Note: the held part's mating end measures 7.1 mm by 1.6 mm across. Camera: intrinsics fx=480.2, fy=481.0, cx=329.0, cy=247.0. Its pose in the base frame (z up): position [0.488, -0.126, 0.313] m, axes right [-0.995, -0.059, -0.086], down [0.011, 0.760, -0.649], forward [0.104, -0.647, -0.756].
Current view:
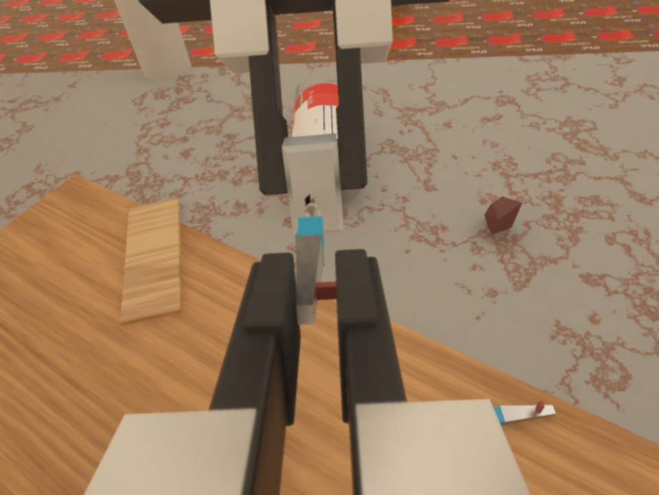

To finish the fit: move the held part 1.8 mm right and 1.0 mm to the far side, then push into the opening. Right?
Not yet. That move goes the wrong way. Roll the held part 2.1° counterclockwise, as seen from its back end. Shift the held part 1.8 mm left and 1.0 mm to the far side. Then guide it straight in.

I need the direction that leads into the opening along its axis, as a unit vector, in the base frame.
[0.09, -0.91, -0.40]

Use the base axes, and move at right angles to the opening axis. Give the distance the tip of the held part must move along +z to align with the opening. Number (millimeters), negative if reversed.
-0.6

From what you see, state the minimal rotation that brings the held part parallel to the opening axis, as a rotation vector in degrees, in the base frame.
[0, 0, 0]

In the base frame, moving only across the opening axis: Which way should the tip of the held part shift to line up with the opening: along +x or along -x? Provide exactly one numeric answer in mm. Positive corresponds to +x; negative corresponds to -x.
1.9
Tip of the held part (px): [313, 206]
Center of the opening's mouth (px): [308, 204]
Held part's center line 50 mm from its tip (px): [308, 273]
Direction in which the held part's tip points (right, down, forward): [-0.01, -0.43, 0.90]
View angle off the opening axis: 20.7°
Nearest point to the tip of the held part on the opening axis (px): [307, 208]
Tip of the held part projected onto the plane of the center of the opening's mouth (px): [313, 202]
